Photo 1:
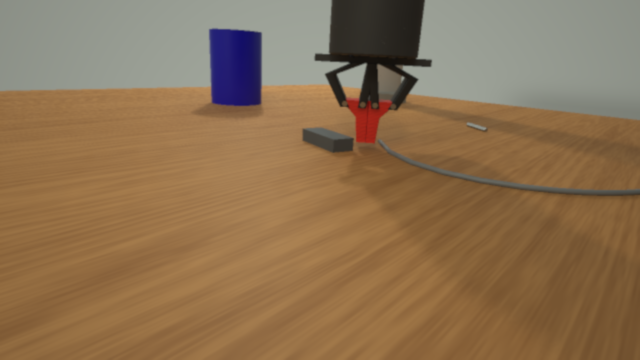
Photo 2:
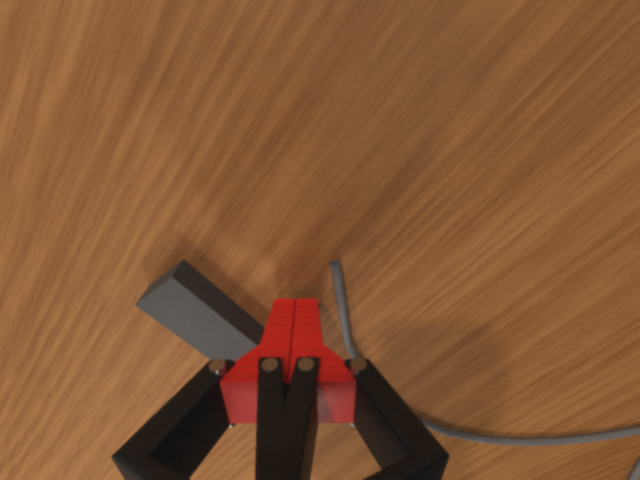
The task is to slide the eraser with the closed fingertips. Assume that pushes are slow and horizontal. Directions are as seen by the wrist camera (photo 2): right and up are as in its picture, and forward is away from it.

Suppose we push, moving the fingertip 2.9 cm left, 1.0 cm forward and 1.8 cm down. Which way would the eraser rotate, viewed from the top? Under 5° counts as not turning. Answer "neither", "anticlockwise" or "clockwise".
clockwise

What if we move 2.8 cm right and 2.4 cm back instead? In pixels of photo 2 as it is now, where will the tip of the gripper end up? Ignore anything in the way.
(379, 336)
